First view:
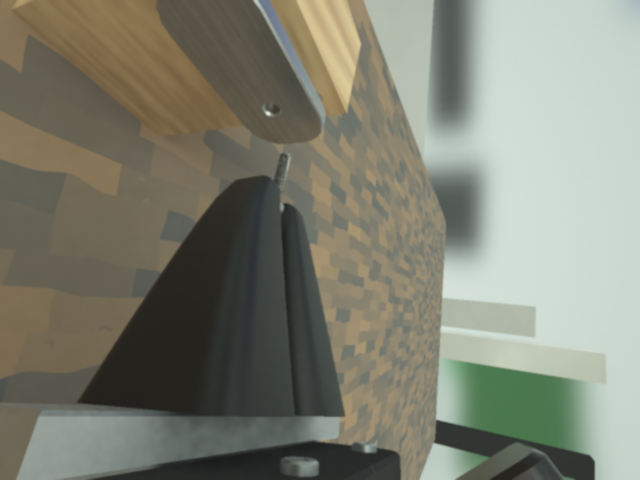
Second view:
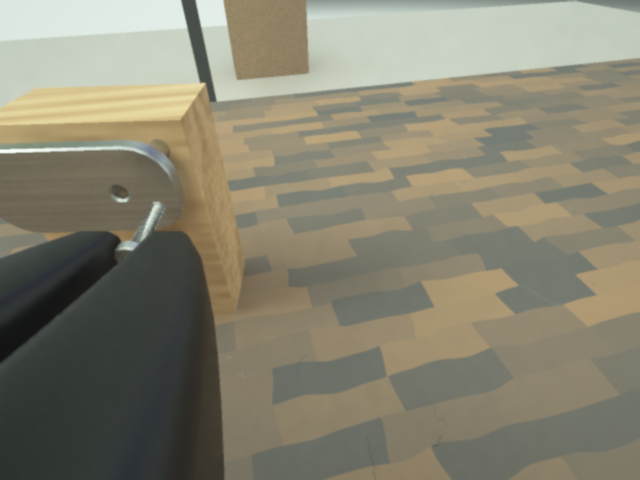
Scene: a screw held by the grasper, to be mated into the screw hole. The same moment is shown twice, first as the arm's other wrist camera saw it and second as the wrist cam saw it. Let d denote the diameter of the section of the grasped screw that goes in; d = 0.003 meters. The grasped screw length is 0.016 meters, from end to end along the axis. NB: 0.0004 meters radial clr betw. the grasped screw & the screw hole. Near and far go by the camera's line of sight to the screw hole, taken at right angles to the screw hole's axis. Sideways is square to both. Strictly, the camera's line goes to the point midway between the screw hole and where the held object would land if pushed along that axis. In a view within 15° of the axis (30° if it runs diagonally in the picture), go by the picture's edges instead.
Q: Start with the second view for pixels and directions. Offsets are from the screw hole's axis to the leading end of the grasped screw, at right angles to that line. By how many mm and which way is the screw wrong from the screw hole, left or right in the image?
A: 8 mm right
